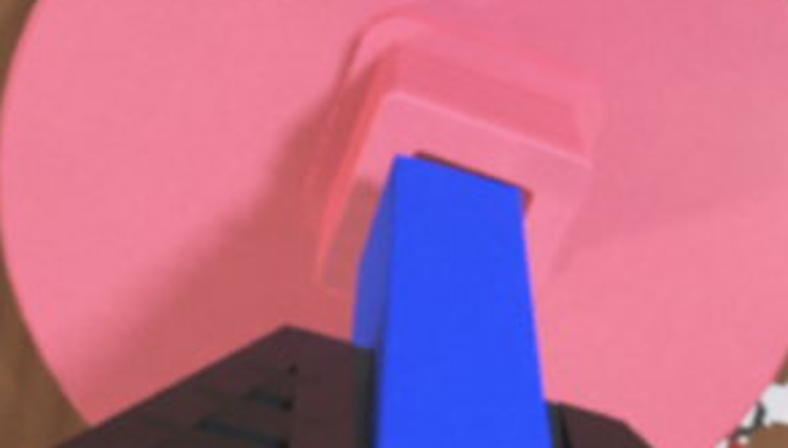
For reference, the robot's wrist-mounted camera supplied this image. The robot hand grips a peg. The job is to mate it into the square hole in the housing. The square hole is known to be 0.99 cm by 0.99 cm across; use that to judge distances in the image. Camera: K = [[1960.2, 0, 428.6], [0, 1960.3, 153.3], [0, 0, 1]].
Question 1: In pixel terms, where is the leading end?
(438, 230)
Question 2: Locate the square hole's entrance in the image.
(452, 226)
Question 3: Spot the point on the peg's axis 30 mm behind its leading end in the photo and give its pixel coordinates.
(439, 419)
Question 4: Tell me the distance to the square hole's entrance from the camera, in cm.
15.1 cm
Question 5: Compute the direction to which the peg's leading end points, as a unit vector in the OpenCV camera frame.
[0.00, -0.32, 0.95]
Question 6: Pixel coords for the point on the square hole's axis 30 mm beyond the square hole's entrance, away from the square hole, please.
(458, 396)
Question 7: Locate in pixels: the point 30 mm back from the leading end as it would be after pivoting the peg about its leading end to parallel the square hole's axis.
(440, 415)
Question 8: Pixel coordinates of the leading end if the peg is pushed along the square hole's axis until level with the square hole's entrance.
(438, 190)
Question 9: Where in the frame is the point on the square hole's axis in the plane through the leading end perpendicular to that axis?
(454, 268)
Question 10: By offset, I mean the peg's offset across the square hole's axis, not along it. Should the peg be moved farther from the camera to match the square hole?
Yes
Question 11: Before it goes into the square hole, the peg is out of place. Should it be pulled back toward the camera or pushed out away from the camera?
Pushed out
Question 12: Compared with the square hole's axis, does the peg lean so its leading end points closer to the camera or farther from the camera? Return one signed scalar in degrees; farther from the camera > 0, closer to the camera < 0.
0
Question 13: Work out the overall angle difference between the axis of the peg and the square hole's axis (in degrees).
1 deg
